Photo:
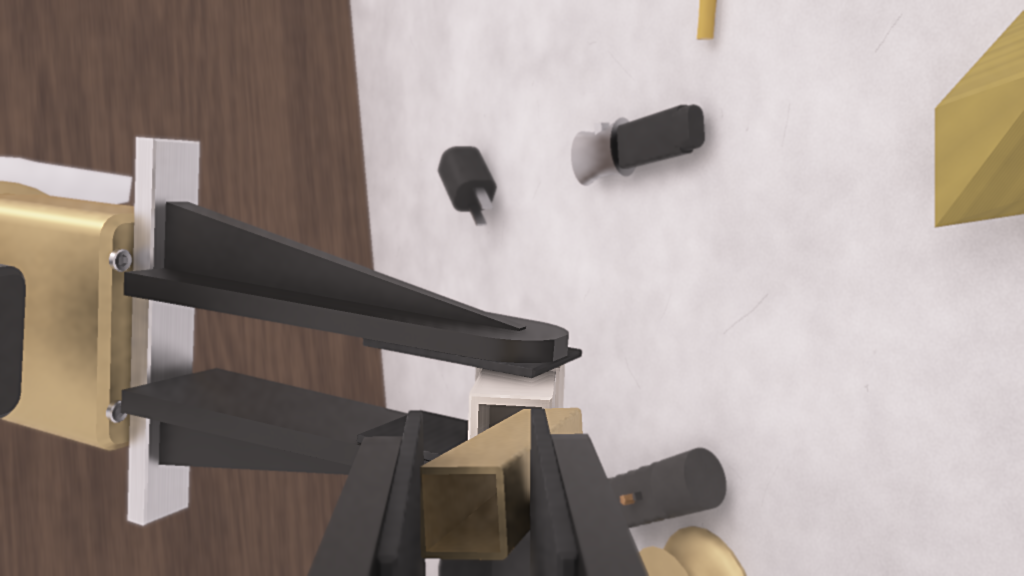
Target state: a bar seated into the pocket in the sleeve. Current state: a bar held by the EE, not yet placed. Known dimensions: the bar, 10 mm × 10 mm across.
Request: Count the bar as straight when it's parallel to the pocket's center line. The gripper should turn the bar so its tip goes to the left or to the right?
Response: So the tip goes to the left.
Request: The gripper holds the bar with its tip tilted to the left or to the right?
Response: The tip is tilted to the right.
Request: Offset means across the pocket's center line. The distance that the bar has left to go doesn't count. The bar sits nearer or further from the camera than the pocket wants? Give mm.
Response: Nearer, 2.1 mm.
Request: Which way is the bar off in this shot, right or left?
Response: It's off to the right.
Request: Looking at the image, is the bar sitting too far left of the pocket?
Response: No
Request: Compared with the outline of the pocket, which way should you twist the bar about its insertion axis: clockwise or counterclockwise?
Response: Twist it clockwise.
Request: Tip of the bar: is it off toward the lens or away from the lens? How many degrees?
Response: Away from the lens, 4°
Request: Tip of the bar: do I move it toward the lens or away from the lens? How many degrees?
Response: Toward the lens, 4°
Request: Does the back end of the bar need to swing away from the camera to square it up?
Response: Yes
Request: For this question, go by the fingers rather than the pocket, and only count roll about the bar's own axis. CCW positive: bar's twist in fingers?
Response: +3°
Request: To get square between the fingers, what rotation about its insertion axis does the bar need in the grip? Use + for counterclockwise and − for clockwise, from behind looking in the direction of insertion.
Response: -3°
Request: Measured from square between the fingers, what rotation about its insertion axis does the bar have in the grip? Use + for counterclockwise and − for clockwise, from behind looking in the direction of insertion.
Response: 3°
